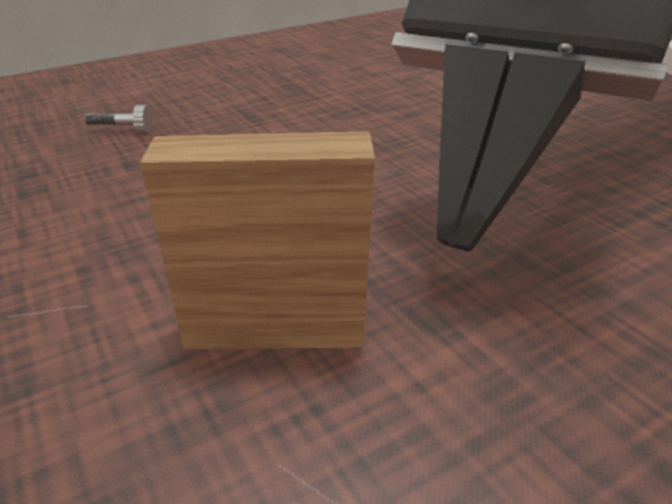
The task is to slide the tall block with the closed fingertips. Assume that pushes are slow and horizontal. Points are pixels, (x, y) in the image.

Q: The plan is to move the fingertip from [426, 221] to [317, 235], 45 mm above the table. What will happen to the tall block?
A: It slides along with almost no turn.
